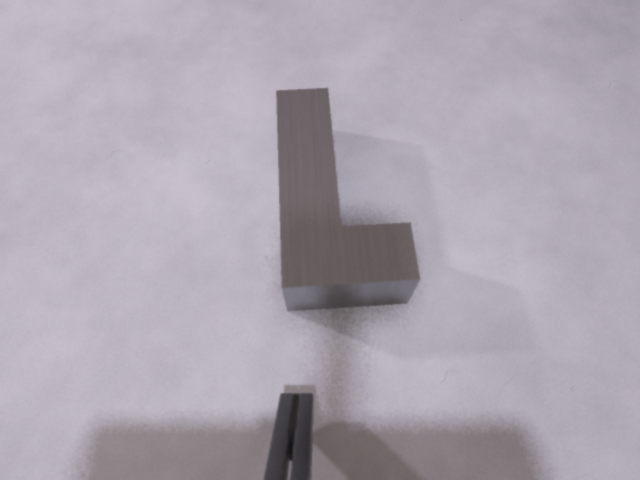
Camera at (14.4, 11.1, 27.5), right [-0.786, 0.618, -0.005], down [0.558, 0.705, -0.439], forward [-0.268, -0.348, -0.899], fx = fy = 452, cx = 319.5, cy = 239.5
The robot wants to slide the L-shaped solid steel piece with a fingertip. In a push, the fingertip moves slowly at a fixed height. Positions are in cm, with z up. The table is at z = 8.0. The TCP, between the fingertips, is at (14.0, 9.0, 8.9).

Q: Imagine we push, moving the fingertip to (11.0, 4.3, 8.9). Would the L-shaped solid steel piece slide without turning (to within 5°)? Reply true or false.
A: false
